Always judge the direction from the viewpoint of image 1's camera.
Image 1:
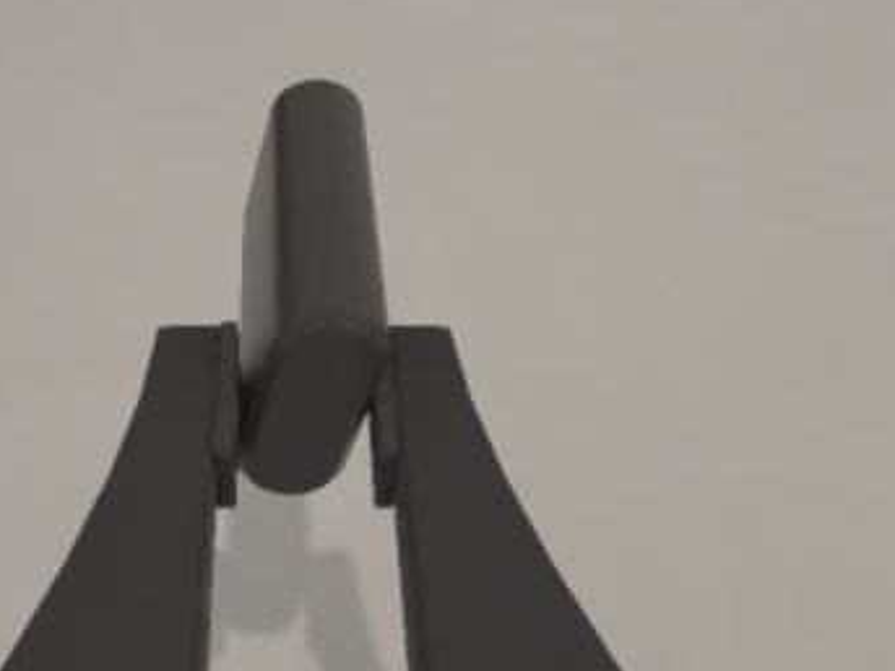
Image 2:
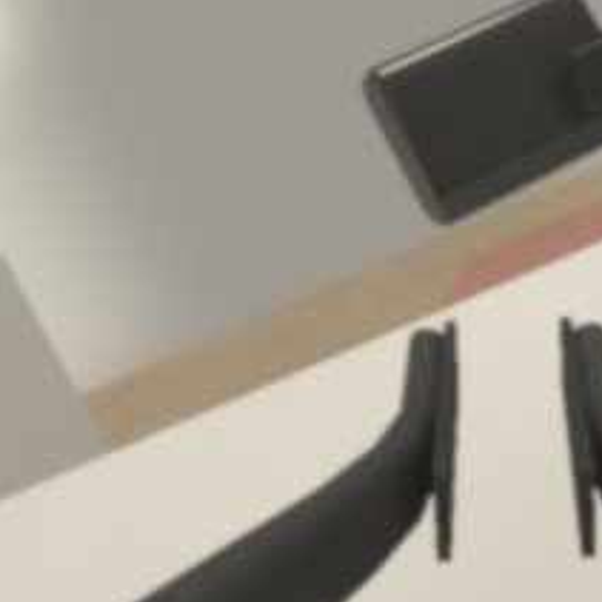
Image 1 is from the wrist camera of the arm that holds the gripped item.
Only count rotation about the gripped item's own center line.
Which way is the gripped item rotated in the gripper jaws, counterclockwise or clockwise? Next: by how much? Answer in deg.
12° clockwise
